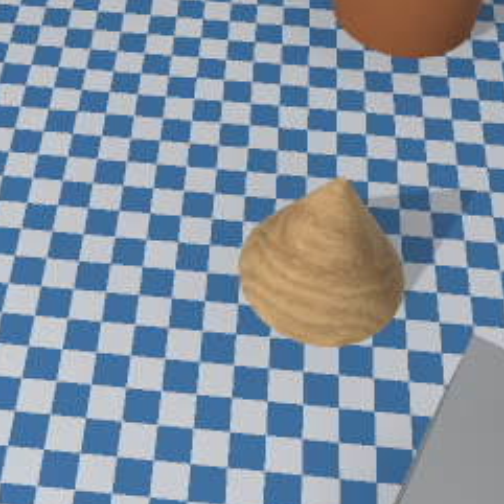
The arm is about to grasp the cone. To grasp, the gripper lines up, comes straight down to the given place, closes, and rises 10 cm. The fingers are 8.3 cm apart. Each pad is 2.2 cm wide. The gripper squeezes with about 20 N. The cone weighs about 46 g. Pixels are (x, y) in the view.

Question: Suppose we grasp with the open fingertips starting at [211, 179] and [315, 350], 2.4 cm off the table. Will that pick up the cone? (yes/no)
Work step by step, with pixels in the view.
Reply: Way in: clear.
The fingers overlap it by 0.8 cm from their tips.
They only catch its edge, so the first finger pushes it aside.
Answer: no
